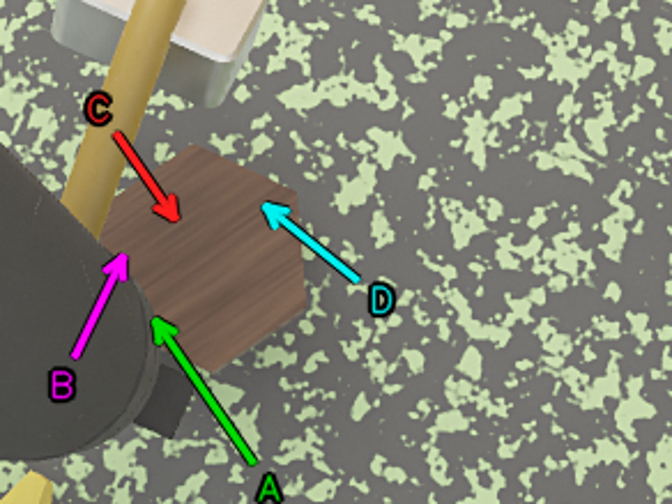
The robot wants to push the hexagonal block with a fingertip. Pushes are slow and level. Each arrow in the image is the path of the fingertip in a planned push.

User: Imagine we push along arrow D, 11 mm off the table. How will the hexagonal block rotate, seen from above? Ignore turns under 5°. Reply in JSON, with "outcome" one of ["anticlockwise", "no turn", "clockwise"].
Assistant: {"outcome": "anticlockwise"}
